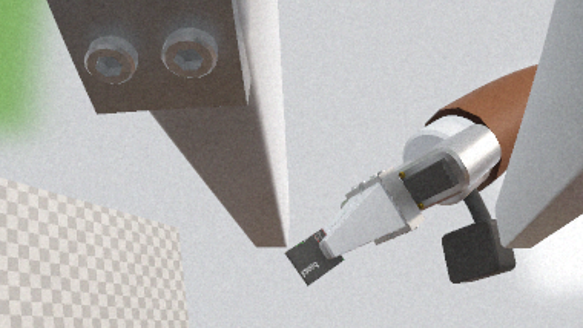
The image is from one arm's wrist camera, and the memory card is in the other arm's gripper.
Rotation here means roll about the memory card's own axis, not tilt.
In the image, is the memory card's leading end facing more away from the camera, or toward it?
toward
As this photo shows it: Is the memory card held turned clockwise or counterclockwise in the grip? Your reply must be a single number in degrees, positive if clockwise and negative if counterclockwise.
-7
